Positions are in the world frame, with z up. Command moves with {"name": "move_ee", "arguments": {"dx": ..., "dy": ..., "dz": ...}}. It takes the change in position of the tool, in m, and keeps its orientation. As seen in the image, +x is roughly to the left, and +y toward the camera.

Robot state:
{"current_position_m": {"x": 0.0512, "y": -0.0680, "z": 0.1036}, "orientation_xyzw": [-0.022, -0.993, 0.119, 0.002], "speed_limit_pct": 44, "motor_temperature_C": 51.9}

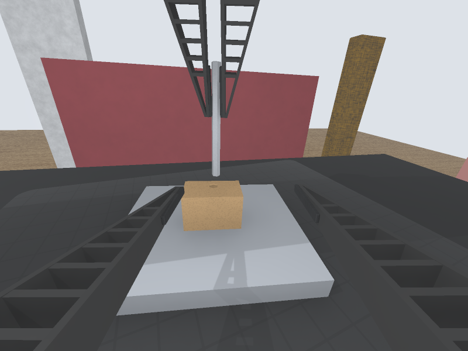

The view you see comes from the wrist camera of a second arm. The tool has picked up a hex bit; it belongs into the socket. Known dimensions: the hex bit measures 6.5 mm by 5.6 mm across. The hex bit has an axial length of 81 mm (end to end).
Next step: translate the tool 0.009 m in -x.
{"name": "move_ee", "arguments": {"dx": -0.0090, "dy": 0.0000, "dz": 0.0000}}
